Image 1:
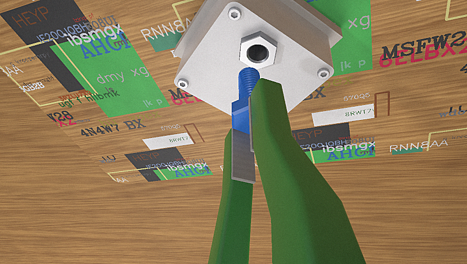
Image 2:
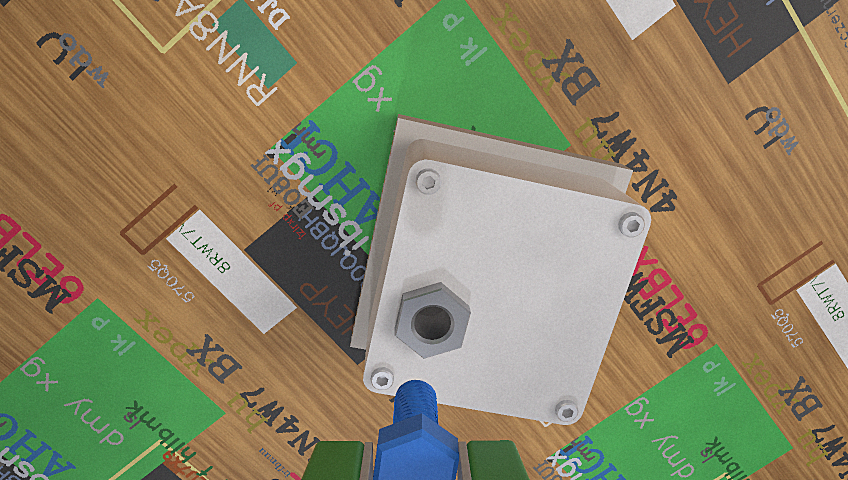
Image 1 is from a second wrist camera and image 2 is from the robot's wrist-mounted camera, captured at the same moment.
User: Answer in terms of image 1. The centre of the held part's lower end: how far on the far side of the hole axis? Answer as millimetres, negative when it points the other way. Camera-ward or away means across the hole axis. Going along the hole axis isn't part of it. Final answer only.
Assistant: -6.9

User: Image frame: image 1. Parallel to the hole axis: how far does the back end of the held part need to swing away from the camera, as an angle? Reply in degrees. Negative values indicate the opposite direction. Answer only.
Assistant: 0

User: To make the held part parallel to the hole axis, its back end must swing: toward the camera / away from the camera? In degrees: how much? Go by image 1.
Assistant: 0 degrees

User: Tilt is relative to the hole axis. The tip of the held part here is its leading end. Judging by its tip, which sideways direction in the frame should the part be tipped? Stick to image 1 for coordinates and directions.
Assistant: Right
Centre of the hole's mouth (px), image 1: (257, 54)
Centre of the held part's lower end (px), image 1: (248, 75)
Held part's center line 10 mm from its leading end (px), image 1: (249, 89)
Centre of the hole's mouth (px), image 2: (432, 324)
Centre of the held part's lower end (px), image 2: (415, 397)
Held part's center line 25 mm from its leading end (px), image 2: (415, 460)
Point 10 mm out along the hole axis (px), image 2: (434, 342)
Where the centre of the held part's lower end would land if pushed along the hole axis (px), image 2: (412, 342)
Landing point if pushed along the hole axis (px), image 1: (252, 42)
